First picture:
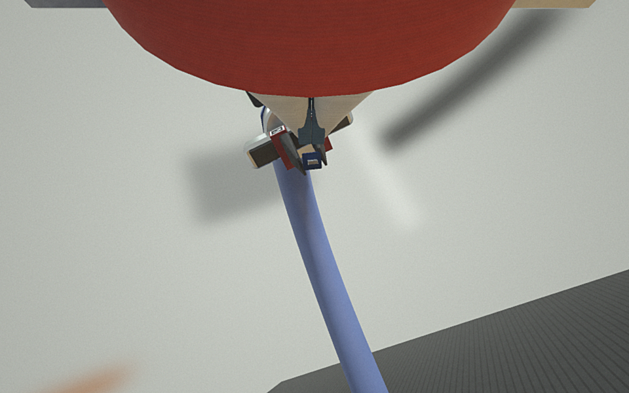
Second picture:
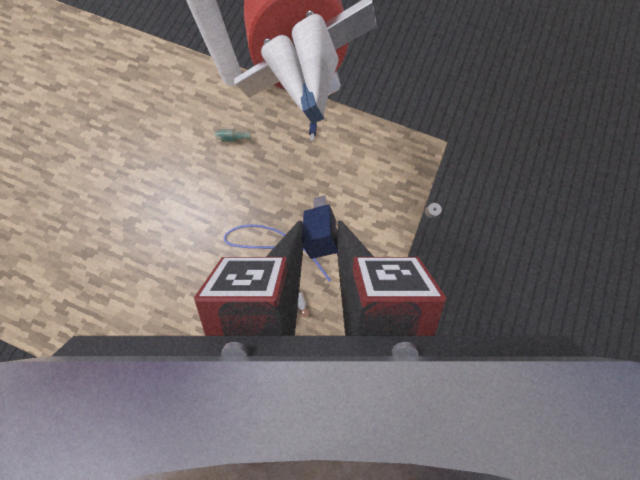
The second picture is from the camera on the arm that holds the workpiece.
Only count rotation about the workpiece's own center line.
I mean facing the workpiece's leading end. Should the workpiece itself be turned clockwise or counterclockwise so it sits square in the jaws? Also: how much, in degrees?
counterclockwise, 19.2 degrees
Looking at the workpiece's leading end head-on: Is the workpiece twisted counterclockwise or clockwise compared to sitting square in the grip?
clockwise
